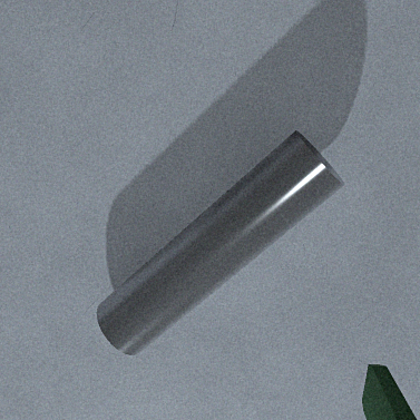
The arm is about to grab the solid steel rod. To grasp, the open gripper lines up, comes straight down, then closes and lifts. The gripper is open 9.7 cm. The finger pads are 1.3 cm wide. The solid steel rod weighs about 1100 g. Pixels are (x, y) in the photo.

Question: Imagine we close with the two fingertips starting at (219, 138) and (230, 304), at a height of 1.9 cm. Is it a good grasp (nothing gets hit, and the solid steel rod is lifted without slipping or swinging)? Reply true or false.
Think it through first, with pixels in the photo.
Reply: Way in: clear.
The fingers overlap it by 1.7 cm from their tips.
They meet a corner or a slope.
That's too steep for friction to hold.
Answer: false
